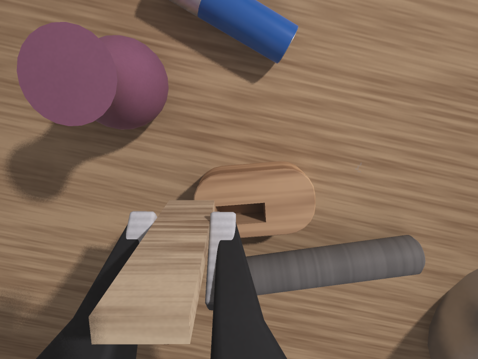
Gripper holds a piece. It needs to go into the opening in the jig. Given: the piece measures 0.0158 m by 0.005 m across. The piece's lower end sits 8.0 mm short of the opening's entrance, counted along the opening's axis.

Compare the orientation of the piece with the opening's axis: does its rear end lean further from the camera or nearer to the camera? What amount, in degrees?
Nearer, 1°

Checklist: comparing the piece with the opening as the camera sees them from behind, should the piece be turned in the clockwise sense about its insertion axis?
No

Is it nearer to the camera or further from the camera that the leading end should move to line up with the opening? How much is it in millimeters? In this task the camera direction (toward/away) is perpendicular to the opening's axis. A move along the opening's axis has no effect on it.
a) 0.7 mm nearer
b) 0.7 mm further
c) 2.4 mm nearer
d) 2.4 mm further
d

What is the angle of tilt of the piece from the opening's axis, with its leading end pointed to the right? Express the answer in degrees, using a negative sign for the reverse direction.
0

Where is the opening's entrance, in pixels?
(240, 214)

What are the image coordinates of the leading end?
(192, 207)

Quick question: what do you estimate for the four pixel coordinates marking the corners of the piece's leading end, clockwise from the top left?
(169, 200), (214, 200), (214, 213), (169, 213)

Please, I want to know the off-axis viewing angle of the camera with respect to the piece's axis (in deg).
20°

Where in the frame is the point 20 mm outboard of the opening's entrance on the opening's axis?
(241, 236)

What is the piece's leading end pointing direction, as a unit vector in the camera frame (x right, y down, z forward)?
[-0.01, -0.22, 0.98]

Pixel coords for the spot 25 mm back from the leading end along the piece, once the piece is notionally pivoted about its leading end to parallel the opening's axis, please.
(179, 237)

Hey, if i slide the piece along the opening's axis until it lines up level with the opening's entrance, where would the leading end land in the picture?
(195, 200)

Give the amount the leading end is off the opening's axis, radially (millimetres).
18.2 mm
